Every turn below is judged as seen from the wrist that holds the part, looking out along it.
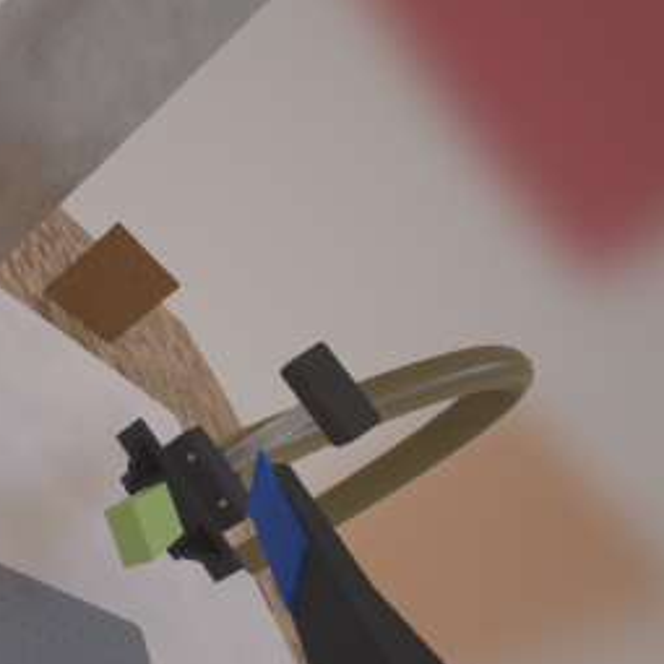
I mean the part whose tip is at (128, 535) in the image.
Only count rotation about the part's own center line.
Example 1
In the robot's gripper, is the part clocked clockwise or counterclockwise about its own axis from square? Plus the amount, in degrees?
counterclockwise, 15°
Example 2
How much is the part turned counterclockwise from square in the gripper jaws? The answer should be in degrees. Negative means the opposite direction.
15
